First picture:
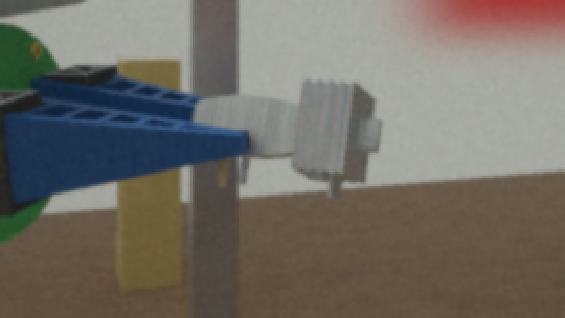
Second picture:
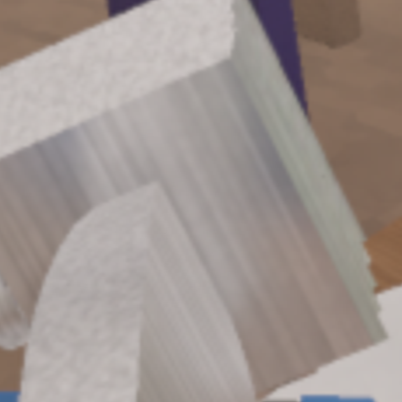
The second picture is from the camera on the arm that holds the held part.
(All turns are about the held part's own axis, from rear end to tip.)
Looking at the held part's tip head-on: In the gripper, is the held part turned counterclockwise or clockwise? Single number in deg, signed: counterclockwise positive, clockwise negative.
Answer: -26

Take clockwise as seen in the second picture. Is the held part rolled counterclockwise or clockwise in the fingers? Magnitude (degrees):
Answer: Counterclockwise, 26 degrees
